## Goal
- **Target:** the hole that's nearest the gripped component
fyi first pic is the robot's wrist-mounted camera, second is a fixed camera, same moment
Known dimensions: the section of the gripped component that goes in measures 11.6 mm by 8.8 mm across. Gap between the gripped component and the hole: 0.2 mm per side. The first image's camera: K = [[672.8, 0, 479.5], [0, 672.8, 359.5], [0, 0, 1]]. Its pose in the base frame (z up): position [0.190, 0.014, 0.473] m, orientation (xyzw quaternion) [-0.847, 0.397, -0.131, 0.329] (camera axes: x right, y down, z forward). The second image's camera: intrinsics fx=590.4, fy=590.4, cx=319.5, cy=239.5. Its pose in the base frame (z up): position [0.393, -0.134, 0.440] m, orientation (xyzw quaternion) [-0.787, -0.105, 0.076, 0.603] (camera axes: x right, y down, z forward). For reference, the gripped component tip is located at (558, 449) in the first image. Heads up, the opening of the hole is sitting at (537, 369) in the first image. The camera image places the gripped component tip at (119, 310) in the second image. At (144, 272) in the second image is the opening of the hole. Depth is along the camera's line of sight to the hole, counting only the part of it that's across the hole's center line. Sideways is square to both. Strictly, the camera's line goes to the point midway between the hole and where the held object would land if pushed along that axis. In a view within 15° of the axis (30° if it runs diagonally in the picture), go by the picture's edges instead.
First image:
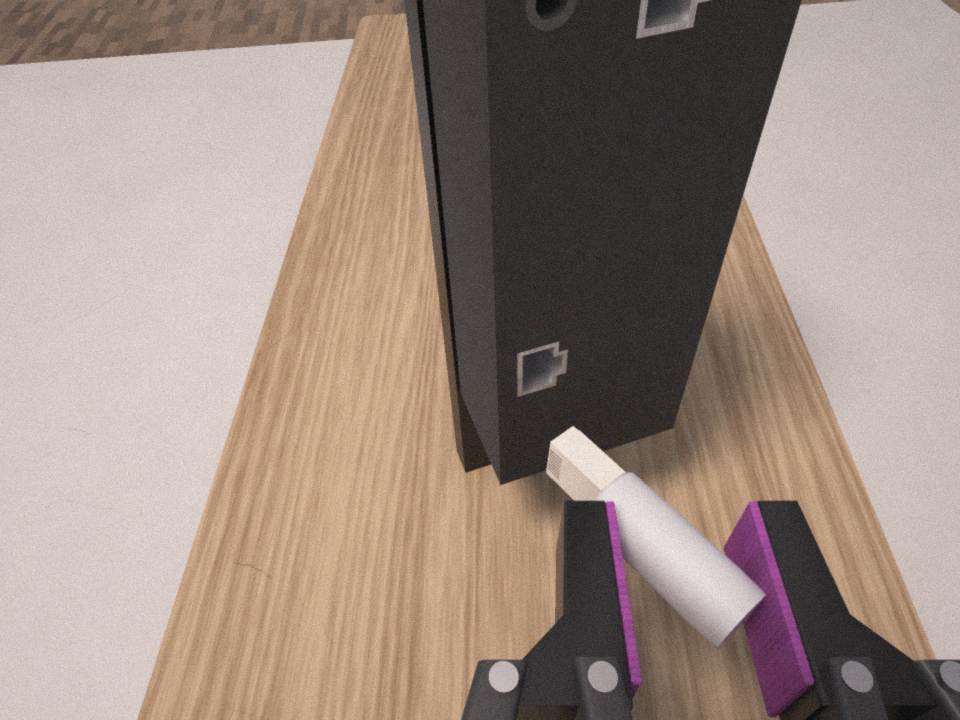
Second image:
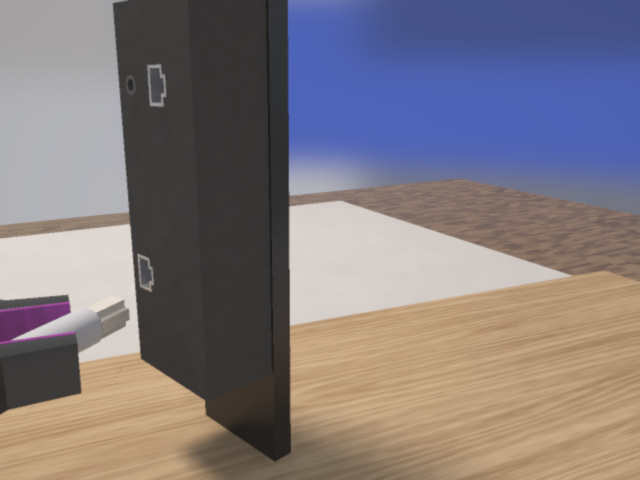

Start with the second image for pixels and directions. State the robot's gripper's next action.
Swing the gripped component's tail end 8 degrees toward the top of the picture and 18 degrees further from the camera, pivoting on its tip. Turn it 2 degrees anticlockwise, as seen from its tail end. Shift the gripped component 12.3 mm toward the top of the picture and 4.6 mm nearer to the camera. Then slide it straight in.

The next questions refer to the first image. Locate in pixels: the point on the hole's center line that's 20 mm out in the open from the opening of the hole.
(577, 443)

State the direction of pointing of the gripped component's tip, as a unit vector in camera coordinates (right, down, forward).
[-0.63, -0.58, 0.52]

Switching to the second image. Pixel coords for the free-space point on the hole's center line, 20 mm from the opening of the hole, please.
(97, 284)

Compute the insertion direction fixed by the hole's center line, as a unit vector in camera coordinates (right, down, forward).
[0.71, -0.18, 0.69]

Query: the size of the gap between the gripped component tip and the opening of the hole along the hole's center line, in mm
12.2 mm

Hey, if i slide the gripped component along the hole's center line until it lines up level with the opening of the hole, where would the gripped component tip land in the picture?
(147, 303)

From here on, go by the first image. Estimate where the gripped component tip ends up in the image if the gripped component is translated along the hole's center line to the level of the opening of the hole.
(536, 407)

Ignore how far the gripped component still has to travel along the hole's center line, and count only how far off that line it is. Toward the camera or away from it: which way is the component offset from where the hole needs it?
Away

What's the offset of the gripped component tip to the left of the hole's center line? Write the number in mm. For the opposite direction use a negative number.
4.0
